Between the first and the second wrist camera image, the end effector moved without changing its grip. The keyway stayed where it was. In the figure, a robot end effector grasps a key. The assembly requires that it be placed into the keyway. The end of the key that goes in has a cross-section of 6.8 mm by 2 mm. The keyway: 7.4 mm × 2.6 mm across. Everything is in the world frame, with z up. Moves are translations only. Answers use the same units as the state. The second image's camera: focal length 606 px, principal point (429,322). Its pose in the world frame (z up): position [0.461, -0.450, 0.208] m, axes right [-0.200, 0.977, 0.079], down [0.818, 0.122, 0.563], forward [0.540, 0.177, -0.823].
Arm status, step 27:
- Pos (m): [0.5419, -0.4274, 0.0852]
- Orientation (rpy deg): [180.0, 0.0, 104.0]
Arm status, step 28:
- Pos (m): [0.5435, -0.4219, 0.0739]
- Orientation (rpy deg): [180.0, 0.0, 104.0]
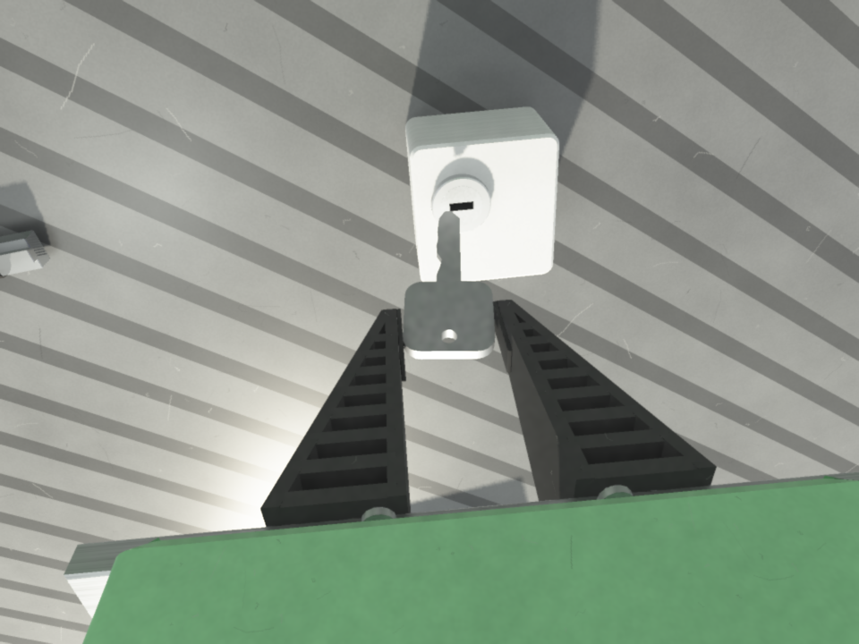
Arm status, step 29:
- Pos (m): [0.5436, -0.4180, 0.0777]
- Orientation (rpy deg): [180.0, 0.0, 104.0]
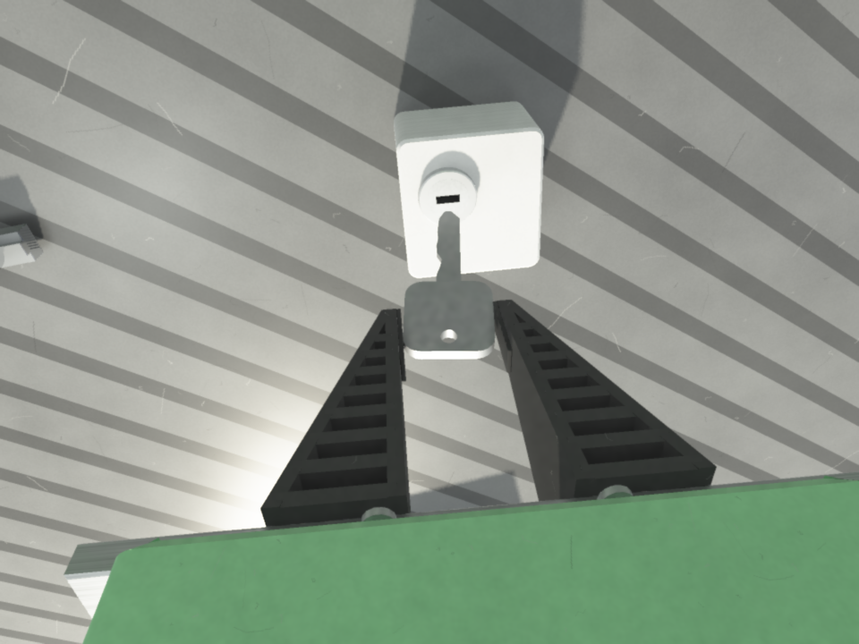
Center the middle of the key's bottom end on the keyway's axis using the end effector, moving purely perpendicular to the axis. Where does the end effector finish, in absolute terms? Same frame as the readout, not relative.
[0.5428, -0.4172, 0.0777]

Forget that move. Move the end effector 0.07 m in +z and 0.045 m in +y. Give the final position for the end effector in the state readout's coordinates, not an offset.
[0.5436, -0.3730, 0.1477]

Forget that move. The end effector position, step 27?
[0.5419, -0.4274, 0.0852]
